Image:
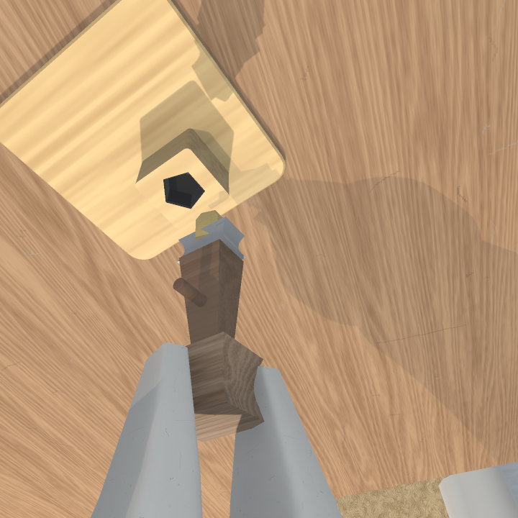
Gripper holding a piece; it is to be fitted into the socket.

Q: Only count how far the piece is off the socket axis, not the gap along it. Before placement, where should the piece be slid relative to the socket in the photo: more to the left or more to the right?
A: It should be slid more to the left.

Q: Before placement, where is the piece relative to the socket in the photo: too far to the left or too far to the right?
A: It's too far to the right.

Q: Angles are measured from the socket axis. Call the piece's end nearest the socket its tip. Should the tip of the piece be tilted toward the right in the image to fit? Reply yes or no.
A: yes

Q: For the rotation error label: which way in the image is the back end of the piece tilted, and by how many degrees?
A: Right, 3°

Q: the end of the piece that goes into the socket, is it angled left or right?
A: left

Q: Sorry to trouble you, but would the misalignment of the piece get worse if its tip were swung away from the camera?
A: No

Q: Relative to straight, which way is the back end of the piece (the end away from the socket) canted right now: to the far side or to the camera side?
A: Far side
